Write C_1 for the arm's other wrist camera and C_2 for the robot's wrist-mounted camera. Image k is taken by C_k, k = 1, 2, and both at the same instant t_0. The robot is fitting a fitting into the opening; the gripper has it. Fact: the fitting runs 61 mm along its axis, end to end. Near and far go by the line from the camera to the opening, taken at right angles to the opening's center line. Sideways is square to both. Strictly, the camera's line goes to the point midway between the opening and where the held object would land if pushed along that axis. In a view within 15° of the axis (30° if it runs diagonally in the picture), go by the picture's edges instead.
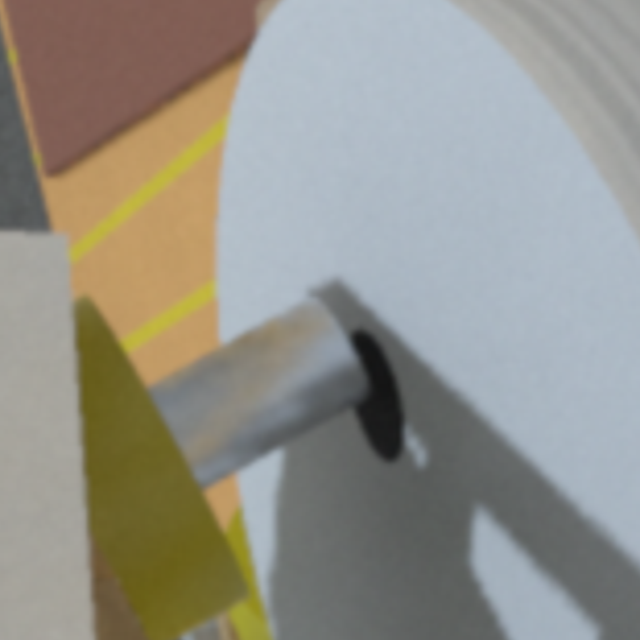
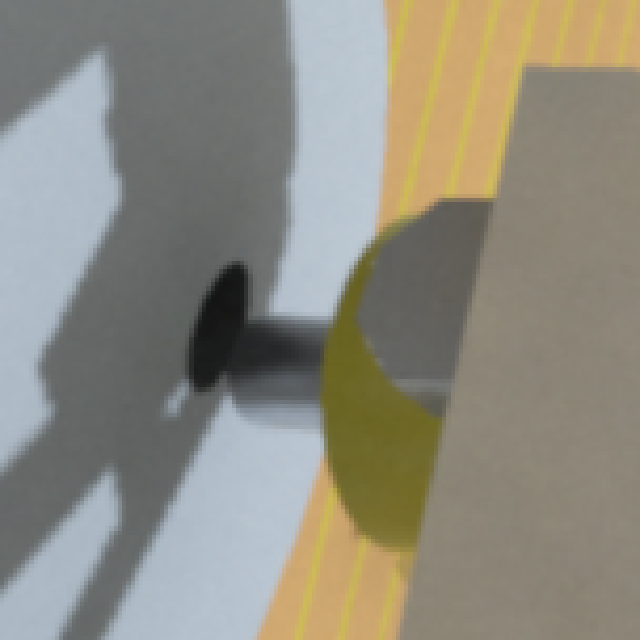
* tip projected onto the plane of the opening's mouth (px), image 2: (231, 360)
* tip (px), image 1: (341, 345)
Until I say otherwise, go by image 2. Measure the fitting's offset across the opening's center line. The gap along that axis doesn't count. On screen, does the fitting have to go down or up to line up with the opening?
Up
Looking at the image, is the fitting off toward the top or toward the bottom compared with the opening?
It's off toward the bottom of the image.
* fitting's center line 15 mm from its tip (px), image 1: (100, 480)
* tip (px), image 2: (260, 369)
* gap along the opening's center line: 2 mm
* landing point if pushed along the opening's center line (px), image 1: (373, 337)
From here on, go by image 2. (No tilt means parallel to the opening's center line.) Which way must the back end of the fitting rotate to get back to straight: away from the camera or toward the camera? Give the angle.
Away from the camera, 17°
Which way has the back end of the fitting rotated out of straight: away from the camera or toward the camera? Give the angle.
Toward the camera, 17°
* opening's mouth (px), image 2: (219, 327)
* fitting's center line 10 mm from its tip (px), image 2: (406, 379)
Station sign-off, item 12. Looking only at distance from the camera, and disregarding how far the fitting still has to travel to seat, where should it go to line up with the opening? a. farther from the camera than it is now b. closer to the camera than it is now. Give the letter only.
b
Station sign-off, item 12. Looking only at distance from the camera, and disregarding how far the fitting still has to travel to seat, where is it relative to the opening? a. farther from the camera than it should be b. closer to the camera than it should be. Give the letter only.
a
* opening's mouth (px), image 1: (374, 395)
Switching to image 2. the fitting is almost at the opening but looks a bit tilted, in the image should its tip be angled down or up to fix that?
its tip should be angled up.
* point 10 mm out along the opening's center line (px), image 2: (381, 377)
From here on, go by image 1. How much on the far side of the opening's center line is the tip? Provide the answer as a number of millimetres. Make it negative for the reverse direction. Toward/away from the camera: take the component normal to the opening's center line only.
-2
